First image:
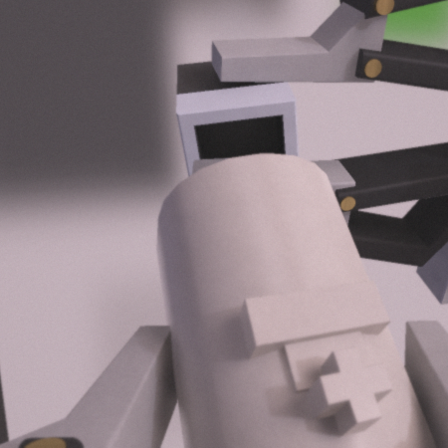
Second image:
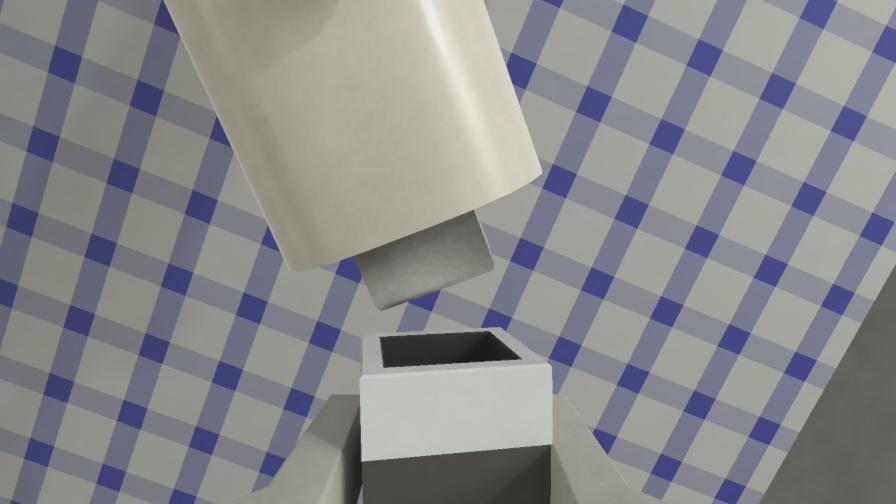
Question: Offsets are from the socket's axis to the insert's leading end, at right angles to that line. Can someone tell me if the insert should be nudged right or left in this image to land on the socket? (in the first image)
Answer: It should be nudged right.
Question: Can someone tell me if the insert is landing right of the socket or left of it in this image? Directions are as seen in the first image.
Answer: It's landing left of it.
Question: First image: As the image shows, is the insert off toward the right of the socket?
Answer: No
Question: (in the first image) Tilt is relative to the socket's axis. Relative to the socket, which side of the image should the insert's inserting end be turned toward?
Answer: Right
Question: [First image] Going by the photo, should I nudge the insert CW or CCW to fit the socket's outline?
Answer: Nudge it 12° CCW.
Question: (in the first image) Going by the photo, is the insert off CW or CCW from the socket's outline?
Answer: It's off 12° CW.
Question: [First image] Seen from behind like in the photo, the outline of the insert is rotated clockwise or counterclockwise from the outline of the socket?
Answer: clockwise
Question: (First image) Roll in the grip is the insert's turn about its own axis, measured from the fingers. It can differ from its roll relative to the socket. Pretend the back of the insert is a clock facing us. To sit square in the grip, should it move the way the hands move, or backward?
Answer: It should move backward, 14°.
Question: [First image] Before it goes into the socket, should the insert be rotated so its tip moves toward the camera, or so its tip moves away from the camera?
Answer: It should be rotated so its tip moves away from the camera.
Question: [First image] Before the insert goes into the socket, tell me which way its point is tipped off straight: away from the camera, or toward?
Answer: Toward
